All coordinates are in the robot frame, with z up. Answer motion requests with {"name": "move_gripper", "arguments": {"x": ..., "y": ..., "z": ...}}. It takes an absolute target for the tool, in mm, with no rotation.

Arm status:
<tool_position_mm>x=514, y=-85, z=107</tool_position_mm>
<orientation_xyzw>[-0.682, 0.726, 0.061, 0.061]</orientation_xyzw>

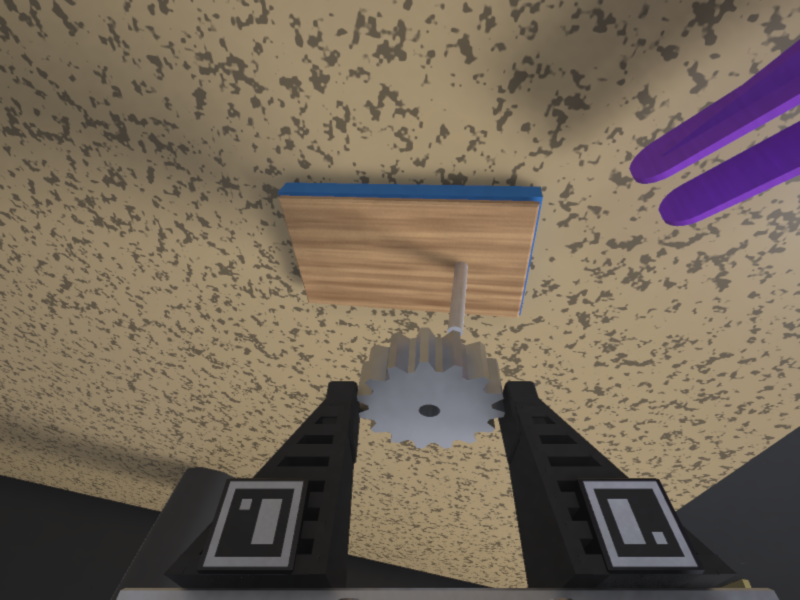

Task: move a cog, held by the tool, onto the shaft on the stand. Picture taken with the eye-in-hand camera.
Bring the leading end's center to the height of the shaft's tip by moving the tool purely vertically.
{"name": "move_gripper", "arguments": {"x": 514, "y": -85, "z": 88}}
